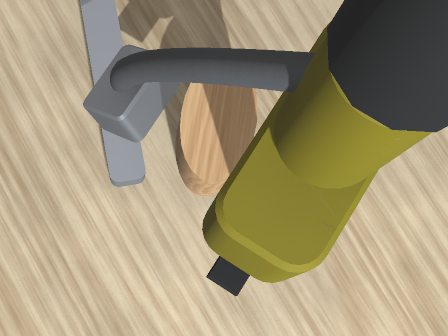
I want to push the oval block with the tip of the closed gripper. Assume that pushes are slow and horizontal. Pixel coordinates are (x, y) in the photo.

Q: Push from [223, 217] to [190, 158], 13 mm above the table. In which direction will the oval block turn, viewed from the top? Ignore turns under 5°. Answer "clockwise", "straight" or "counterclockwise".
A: clockwise
